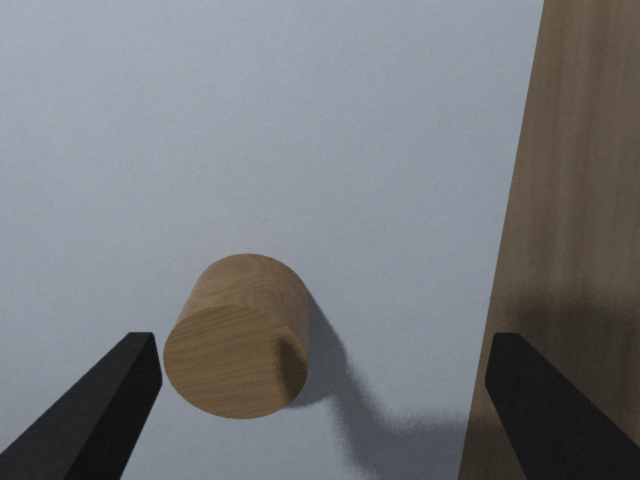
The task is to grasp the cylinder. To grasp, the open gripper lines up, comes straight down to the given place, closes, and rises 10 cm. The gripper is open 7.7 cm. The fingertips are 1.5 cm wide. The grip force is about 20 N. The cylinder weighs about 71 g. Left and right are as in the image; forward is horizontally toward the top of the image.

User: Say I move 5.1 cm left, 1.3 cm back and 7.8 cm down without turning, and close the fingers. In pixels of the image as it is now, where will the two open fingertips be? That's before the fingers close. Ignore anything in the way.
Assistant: (104, 254) and (293, 254)

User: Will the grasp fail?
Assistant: Yes.

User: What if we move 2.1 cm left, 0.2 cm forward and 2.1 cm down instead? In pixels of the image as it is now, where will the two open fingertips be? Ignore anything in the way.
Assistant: (106, 297) and (385, 298)
